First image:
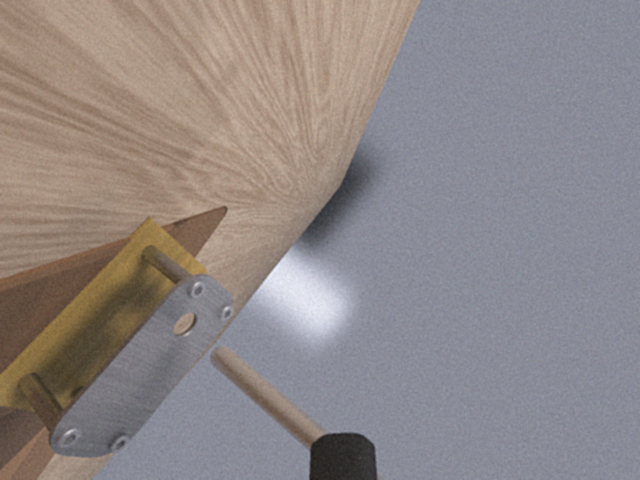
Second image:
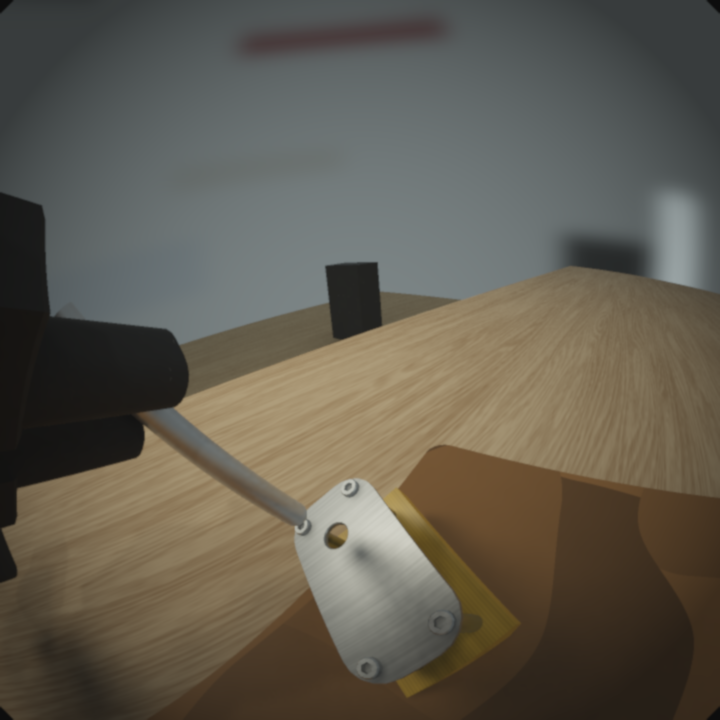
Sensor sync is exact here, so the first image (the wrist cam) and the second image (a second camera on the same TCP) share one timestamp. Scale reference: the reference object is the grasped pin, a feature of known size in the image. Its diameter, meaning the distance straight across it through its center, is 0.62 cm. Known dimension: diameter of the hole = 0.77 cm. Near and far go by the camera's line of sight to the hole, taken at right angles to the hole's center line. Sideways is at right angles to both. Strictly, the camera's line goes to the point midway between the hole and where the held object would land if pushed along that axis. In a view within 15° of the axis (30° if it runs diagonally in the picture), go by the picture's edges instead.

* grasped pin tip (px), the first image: [214, 350]
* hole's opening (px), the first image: [185, 325]
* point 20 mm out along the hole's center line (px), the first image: [231, 364]
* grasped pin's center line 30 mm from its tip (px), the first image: [294, 420]
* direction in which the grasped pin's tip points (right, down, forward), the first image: [-0.78, -0.42, 0.47]
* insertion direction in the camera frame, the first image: [-0.78, -0.42, 0.47]
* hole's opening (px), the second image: [335, 535]
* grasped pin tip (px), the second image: [302, 518]
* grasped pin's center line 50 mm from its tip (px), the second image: [123, 383]
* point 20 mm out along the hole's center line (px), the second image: [283, 506]
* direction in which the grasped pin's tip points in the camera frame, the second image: [0.54, 0.68, 0.49]
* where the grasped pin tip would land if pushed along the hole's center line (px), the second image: [335, 536]
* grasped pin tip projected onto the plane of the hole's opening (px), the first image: [185, 325]
